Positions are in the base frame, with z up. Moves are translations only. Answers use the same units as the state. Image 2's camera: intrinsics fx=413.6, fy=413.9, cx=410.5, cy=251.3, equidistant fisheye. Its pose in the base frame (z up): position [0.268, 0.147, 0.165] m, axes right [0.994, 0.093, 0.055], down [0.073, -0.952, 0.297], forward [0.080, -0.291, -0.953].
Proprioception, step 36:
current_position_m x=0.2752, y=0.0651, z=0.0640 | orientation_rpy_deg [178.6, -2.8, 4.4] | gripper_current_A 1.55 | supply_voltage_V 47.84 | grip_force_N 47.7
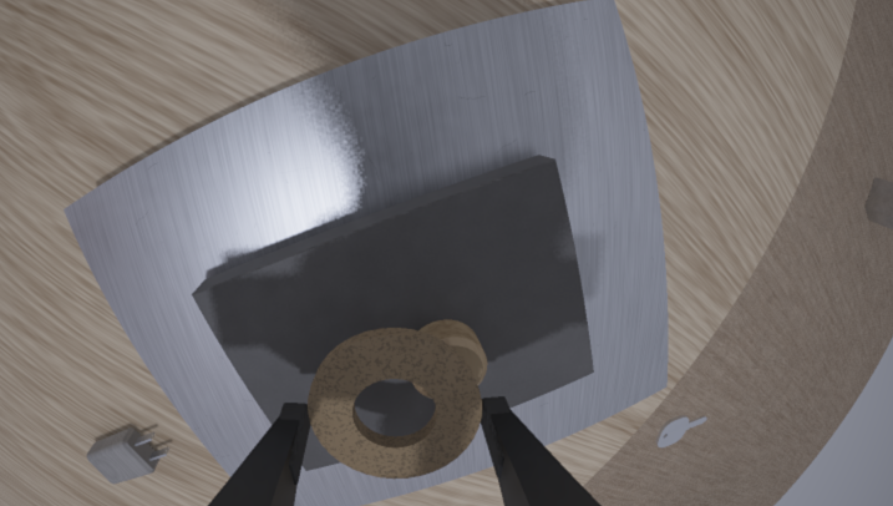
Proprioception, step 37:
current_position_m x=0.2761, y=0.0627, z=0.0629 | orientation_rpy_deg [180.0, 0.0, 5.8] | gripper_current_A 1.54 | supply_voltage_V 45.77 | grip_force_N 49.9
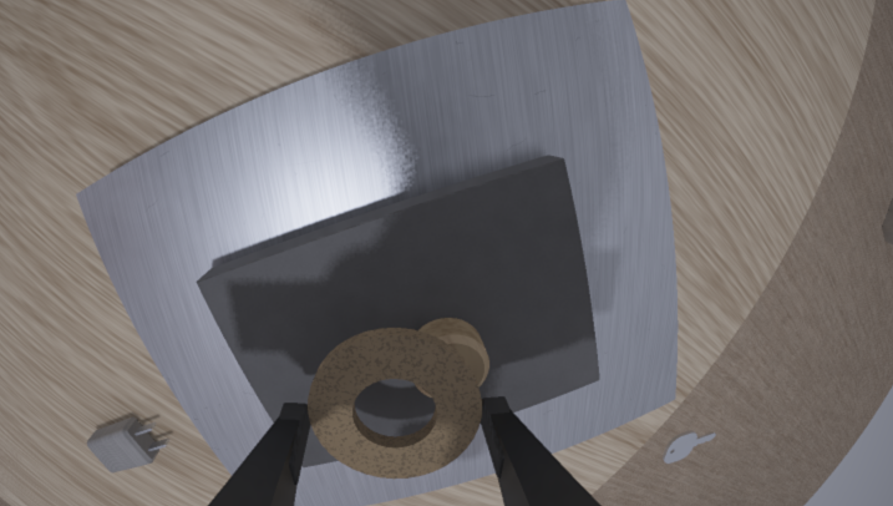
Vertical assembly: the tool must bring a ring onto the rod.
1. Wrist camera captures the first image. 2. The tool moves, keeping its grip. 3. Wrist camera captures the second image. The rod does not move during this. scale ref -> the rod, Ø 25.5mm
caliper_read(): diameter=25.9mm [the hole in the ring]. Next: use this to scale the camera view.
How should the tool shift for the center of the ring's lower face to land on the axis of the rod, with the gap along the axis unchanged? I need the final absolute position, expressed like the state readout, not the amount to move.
x=0.2932, y=0.0740, z=0.0629
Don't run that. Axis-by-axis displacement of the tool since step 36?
x=0.0009, y=-0.0024, z=-0.0011
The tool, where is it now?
x=0.2761, y=0.0627, z=0.0629
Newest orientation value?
[180.0, 0.0, 5.8]
